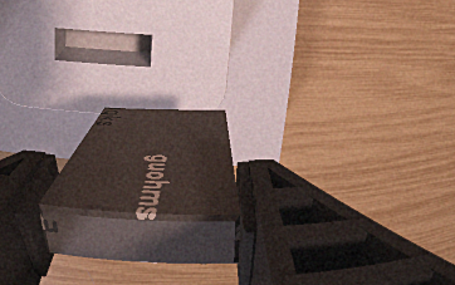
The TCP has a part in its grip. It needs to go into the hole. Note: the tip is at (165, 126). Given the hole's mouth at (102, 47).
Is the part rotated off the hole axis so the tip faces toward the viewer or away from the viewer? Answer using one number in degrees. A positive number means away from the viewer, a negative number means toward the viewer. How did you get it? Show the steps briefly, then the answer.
If it were straight, the part would be seen about 24° from end-on
It's seen about 22° from end-on
Its tail end leans 24 - 22 = 2° toward the viewer, so its tip points away from the viewer
Final answer: 2

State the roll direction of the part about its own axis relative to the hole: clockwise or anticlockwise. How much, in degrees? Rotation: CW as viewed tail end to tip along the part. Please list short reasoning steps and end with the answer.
Across its tip, its midline runs from (109, 124) to (222, 126)
Matched to the hole, that would run from (109, 120) to (221, 130)
So it's rolled about 4° anticlockwise
Final answer: Anticlockwise, 4°

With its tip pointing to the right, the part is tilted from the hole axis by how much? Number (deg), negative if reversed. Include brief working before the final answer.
Tip at (165, 126)
30 mm back along its center line: (151, 183)
If it were straight, that would be at (172, 188)
The difference has a component of 21.3 px to the left
At about 5.37 px/mm, that's 21.3 / 5.37 = 4.0 mm
Its tail end leans asin(4.0 / 30) = 8° that way, so its tip points to the right
Final answer: 8

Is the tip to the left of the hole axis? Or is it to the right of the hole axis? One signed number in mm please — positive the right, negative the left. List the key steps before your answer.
Tip at (165, 126), hole at (102, 47)
Gap along the axis ≈ 31.2 mm
Pushed straight in, it lands at (161, 87)
Its miss has a component of 63.2 px to the right
Scale that way ≈ 3.17 px/mm
Offset = 63.2 / 3.17 = 19.9 mm
Final answer: 19.9

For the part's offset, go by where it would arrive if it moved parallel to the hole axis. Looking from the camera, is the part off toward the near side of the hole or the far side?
Far side

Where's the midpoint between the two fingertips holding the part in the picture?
(146, 192)

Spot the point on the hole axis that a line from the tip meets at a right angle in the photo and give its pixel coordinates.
(89, 77)
